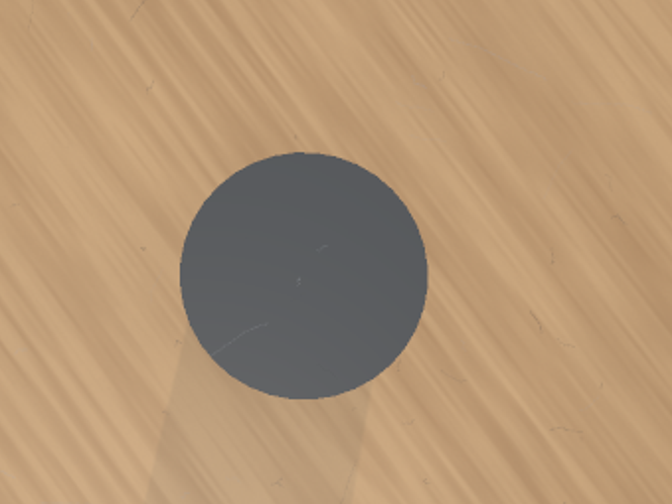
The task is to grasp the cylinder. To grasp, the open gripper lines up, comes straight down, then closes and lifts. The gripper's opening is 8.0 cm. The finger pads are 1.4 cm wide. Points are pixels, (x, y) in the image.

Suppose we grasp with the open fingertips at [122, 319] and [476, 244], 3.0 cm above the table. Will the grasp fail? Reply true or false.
false
